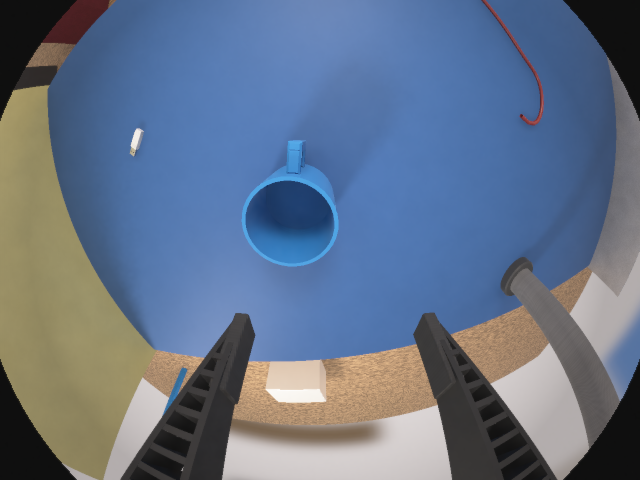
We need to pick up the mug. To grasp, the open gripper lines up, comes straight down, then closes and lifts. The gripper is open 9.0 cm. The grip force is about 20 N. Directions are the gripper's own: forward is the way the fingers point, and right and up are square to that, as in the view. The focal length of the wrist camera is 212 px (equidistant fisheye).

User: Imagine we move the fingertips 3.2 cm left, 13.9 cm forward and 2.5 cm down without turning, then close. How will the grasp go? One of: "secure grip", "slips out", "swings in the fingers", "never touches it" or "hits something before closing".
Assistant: slips out

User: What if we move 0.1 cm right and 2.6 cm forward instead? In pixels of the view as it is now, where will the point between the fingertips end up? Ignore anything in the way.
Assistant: (337, 296)

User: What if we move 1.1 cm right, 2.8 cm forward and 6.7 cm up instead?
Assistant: (365, 184)

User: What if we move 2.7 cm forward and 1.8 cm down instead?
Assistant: (333, 313)

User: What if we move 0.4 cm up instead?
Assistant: (337, 324)

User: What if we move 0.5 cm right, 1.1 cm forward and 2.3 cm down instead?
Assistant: (341, 337)

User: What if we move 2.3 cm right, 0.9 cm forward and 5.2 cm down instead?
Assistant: (362, 361)

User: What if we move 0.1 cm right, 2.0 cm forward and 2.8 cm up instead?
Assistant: (341, 264)

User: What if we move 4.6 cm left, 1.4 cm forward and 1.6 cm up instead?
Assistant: (250, 285)
